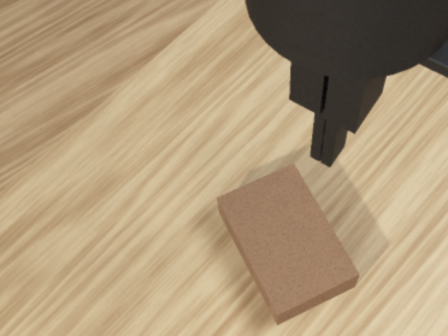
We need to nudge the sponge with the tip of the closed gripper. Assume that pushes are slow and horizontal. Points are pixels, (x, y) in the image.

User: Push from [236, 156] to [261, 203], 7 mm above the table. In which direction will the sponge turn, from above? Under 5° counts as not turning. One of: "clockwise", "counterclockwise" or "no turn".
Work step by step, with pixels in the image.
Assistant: In the image, it goes mostly down.
The center of mass is at [285, 242].
The push's line passes through the center of mass.
Pushing down, through the center of mass, slides it with almost no turn.
Answer: no turn
